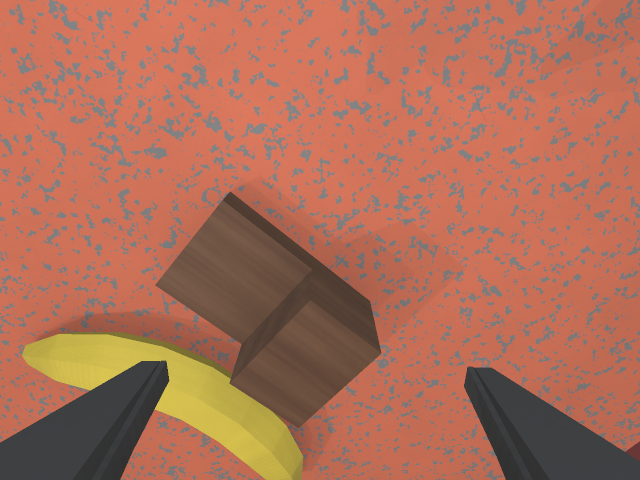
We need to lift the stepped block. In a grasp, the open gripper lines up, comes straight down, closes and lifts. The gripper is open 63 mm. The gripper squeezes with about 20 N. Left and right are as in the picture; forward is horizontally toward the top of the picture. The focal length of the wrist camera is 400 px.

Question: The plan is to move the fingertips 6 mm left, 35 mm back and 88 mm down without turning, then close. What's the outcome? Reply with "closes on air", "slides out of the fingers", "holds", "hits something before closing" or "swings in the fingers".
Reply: slides out of the fingers
